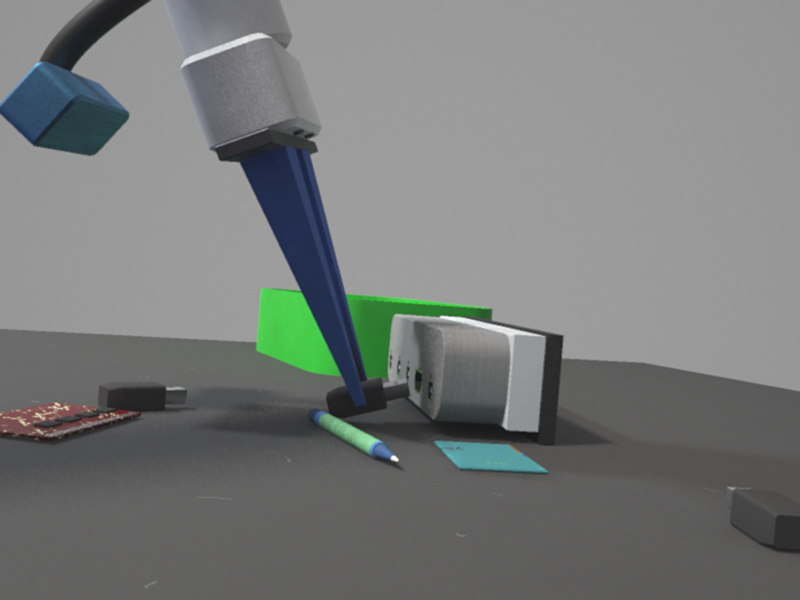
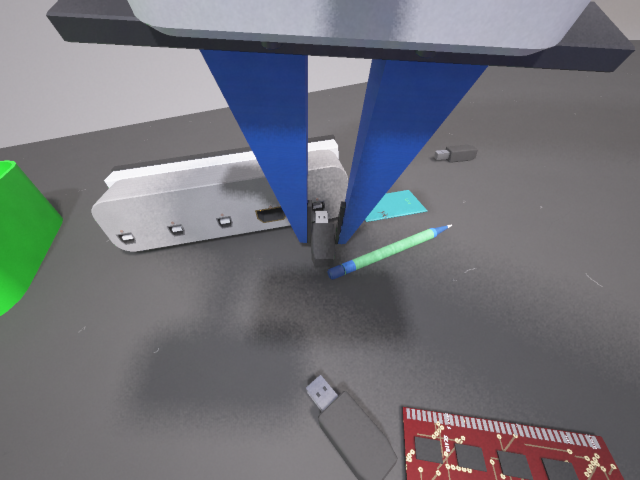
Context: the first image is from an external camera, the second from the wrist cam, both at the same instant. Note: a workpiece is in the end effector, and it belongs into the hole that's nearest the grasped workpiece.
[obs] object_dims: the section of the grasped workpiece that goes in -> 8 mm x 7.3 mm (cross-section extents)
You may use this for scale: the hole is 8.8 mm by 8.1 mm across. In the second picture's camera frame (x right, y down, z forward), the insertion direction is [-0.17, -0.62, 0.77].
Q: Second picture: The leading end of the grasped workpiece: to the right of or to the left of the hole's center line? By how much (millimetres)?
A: 0.5 mm right
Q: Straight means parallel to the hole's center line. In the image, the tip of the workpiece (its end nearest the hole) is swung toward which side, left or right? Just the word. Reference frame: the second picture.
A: right
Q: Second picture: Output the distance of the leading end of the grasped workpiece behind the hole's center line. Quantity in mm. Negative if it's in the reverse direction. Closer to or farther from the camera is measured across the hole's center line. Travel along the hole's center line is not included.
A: -0.7
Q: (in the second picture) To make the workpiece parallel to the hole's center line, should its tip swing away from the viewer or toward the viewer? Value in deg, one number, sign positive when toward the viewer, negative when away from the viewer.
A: -16
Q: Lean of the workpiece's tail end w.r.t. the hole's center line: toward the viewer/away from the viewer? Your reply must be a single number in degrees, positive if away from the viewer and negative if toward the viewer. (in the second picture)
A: 16
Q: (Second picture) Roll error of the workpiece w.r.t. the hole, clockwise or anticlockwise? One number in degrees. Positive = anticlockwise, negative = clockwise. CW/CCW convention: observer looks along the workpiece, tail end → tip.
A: -8
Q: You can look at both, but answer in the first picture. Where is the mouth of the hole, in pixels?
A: [430, 390]
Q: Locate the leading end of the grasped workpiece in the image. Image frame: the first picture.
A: [408, 387]
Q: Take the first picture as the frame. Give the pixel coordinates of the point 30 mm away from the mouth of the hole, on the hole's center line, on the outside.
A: [368, 386]
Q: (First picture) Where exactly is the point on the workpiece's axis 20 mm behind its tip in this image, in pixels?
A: [367, 396]
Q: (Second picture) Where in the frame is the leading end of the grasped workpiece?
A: [320, 214]
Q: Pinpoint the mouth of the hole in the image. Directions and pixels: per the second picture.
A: [318, 207]
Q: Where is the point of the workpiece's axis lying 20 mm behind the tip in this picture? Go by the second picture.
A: [322, 237]
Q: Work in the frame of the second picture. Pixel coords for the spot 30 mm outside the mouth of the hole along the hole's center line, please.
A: [325, 231]
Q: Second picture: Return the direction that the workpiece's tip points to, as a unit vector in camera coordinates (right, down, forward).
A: [-0.05, -0.83, 0.55]
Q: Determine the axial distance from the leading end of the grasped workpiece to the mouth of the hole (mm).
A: 10.6
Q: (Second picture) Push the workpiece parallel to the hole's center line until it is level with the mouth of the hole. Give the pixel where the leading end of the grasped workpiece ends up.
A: [318, 206]
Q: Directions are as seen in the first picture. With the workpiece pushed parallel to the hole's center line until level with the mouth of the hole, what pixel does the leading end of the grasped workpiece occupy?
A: [430, 388]
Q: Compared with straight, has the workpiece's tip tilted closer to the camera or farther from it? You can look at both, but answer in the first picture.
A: Closer to the camera.
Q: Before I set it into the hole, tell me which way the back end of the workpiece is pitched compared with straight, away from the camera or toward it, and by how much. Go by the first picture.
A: Away from the camera by 11°
